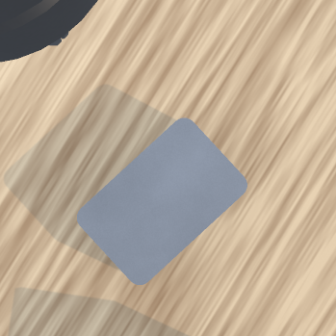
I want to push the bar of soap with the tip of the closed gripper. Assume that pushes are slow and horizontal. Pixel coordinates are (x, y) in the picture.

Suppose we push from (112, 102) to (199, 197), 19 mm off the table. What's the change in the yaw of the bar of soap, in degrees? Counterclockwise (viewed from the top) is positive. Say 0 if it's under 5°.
-42
